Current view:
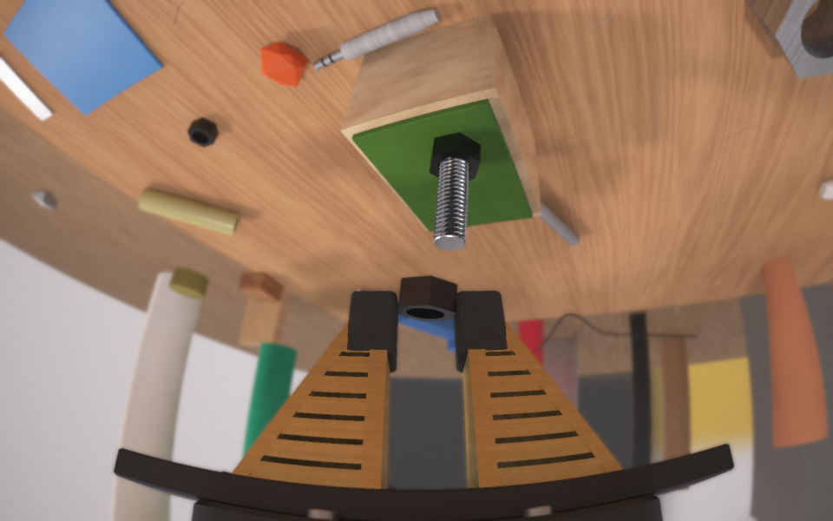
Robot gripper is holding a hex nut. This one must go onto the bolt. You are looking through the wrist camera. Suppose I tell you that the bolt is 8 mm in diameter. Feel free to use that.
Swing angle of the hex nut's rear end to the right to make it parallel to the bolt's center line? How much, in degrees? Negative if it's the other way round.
0

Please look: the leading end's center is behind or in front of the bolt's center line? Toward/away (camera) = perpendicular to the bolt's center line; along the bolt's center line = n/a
Behind

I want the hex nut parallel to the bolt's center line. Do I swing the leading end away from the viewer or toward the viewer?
Away

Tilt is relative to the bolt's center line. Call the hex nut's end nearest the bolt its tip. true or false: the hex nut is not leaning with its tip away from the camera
true
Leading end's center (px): [427, 285]
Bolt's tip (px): [449, 243]
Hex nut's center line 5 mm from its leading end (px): [426, 306]
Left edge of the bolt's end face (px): [433, 242]
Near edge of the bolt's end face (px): [450, 236]
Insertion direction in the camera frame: [0.10, -0.90, 0.42]
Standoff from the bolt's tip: 10.3 mm
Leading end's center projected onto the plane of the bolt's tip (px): [431, 246]
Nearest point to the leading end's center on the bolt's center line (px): [446, 283]
